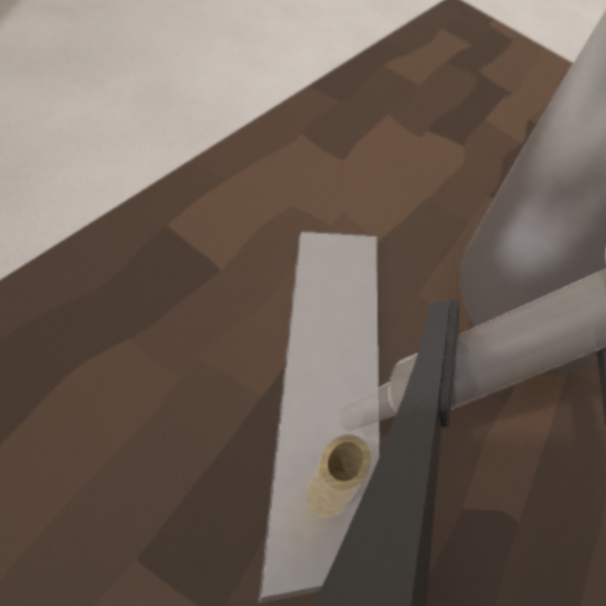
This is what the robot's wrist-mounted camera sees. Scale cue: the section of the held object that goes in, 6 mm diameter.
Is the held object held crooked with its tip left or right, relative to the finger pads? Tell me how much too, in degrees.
left, 54°

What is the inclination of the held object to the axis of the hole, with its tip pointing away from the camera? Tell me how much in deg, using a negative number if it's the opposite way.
-12

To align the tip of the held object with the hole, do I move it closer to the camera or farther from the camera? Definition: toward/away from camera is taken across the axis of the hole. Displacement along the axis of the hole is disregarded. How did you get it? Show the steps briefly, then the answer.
Tip at (348, 417), hole at (345, 461)
Gap along the axis ≈ 2.5 mm
Pushed straight in, it lands at (346, 422)
Its miss has a component of 34.5 px farther from the camera
Scale that way ≈ 5.81 px/mm
Offset = 34.5 / 5.81 = 5.9 mm
=> closer

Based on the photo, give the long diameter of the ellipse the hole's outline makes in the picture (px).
41 px

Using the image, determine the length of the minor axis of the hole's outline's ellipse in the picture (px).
35 px

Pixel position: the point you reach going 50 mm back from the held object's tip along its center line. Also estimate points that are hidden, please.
(561, 326)

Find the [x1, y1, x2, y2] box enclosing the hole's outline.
[327, 441, 363, 481]

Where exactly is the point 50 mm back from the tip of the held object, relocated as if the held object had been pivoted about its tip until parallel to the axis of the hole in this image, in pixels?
(421, 267)
